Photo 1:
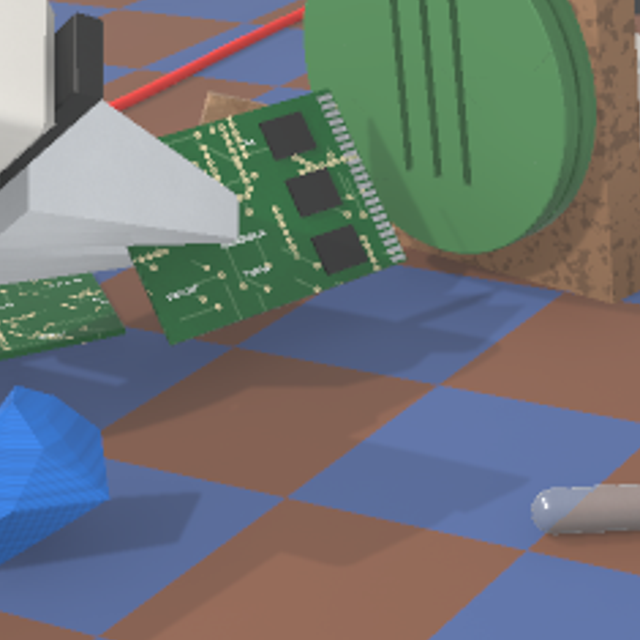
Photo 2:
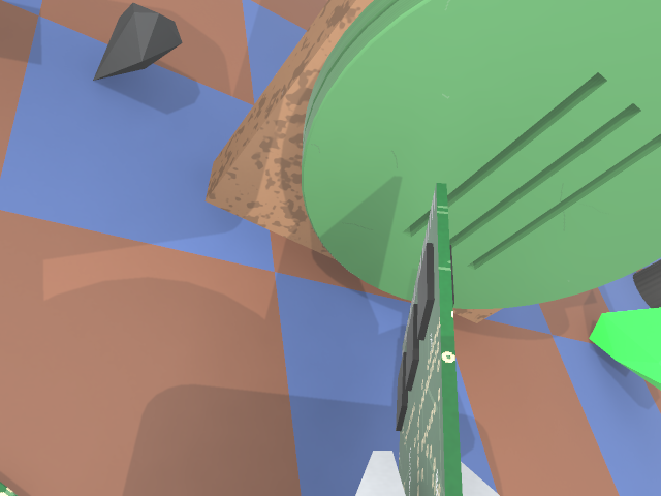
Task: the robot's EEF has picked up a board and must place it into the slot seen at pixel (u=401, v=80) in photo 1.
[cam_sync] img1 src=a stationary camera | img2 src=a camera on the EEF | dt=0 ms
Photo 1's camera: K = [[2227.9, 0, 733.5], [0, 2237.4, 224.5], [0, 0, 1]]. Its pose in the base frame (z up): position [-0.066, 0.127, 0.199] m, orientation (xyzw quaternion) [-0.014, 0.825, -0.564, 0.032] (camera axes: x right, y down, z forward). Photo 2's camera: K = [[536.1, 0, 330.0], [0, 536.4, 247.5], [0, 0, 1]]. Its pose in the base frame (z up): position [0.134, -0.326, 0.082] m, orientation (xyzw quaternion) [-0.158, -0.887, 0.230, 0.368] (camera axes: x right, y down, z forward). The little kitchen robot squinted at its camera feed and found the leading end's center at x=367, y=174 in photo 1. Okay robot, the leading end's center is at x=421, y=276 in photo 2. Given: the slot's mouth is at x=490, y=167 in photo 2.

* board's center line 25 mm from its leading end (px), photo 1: x=274, y=204
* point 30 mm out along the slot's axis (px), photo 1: x=303, y=116
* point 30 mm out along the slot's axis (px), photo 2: x=531, y=310
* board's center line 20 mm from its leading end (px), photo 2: x=420, y=371
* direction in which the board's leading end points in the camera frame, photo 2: [0.12, -0.70, 0.70]
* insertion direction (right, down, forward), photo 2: [0.00, -0.76, 0.64]
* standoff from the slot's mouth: 12.6 mm
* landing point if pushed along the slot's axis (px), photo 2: x=414, y=225
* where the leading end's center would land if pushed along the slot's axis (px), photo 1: x=406, y=158
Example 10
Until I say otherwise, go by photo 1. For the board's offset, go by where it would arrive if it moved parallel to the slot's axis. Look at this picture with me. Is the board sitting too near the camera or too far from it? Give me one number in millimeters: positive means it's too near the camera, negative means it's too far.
-8.4 mm
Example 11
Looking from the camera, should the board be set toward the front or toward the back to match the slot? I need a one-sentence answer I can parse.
It should be set toward the front.
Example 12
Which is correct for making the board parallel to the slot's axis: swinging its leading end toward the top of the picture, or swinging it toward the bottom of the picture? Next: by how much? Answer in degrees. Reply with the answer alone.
3° up
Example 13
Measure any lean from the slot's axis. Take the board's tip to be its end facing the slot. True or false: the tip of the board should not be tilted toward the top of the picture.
False
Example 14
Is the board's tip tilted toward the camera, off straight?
Yes.
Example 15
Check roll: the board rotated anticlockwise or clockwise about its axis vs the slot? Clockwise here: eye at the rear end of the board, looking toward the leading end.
anticlockwise
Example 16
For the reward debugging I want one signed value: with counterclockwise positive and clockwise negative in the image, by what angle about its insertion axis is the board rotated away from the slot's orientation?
34°
